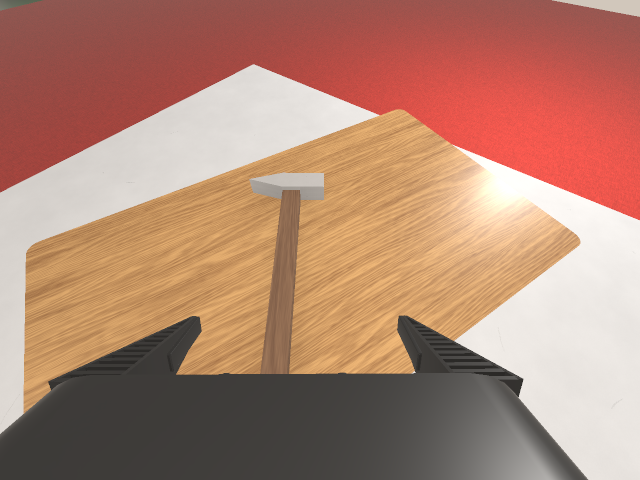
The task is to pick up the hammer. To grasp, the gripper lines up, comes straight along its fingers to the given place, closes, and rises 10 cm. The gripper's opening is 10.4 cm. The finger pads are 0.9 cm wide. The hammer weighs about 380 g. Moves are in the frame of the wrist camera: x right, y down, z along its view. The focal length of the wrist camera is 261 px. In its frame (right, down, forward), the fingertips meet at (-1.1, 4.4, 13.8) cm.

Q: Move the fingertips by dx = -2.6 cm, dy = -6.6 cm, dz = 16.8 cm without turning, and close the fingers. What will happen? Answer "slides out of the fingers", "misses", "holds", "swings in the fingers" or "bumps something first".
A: holds
